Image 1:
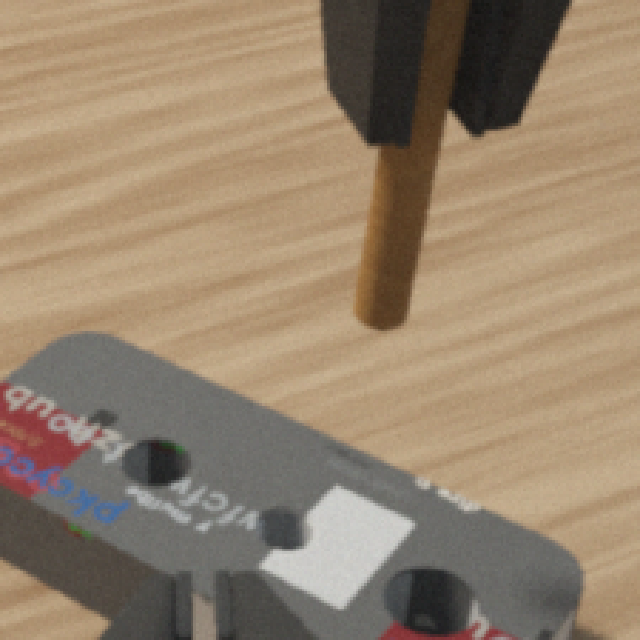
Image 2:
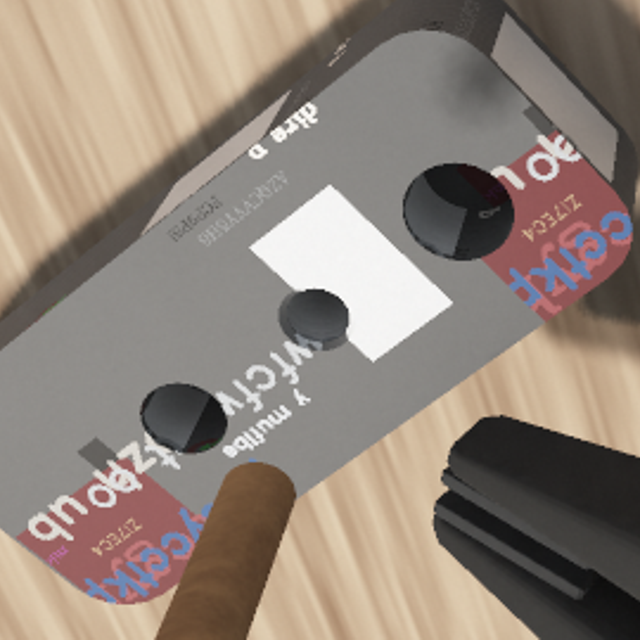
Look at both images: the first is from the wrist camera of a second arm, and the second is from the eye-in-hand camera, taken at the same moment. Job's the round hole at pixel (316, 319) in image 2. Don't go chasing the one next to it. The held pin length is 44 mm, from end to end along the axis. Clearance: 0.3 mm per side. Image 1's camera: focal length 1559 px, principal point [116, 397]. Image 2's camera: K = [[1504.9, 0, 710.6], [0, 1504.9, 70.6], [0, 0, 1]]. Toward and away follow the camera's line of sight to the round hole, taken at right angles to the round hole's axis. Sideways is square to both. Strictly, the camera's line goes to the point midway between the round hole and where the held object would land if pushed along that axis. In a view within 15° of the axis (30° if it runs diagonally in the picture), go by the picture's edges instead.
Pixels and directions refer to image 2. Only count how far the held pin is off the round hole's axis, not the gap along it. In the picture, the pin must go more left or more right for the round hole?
More left
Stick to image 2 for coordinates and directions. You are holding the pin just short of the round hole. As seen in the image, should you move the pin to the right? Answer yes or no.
No
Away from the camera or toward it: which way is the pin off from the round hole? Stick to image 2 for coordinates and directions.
toward
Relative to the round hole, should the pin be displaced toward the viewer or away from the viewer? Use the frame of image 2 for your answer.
Away from the viewer
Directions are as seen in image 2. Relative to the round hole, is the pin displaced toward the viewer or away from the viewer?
Toward the viewer
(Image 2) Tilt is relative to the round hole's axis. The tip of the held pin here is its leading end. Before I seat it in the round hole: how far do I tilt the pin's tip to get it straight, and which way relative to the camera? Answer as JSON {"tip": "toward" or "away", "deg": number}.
{"tip": "toward", "deg": 2}
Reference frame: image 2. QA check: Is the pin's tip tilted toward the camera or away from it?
The tip is tilted 2° away from the camera.
